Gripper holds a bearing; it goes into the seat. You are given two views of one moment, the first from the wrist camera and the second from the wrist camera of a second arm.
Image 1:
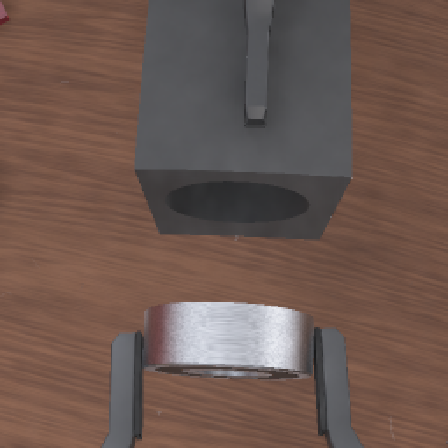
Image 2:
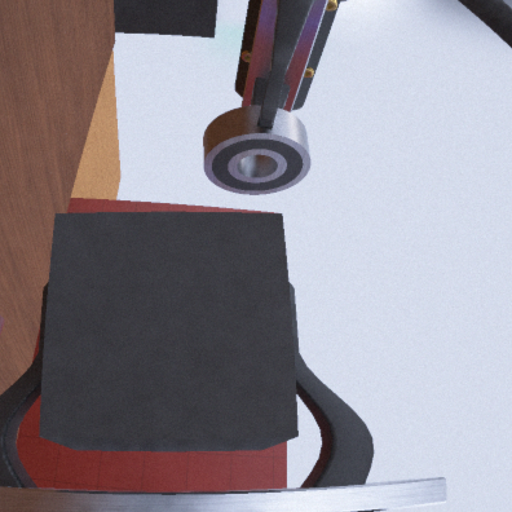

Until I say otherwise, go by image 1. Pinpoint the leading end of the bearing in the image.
(229,316)
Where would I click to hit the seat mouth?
(237,204)
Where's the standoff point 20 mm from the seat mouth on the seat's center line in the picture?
(233,297)
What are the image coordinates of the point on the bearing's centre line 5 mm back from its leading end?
(228,345)
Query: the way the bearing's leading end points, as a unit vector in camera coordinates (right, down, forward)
[0.05, -1.00, 0.05]
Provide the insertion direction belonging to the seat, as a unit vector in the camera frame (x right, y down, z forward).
[0.03, -1.00, 0.03]
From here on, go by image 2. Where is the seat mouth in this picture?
(184,252)
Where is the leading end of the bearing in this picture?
(257,166)
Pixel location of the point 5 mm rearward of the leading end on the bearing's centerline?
(256,152)
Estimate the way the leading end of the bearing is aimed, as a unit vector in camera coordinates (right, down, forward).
[-0.02, 0.95, -0.32]
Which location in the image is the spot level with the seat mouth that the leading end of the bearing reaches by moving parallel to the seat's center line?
(265,254)
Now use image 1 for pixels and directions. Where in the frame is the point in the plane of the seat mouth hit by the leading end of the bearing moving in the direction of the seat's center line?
(235,172)
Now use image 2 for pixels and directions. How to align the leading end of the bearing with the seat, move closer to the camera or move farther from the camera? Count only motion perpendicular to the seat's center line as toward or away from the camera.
closer
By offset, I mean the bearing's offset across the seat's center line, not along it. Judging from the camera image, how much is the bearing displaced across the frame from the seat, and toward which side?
20 mm toward the right
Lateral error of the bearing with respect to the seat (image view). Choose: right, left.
Right
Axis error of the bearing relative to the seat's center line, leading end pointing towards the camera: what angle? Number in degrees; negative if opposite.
1
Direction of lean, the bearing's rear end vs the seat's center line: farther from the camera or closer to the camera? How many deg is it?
farther, 1°
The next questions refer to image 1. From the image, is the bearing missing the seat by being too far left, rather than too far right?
Yes
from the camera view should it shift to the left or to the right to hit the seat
to the right
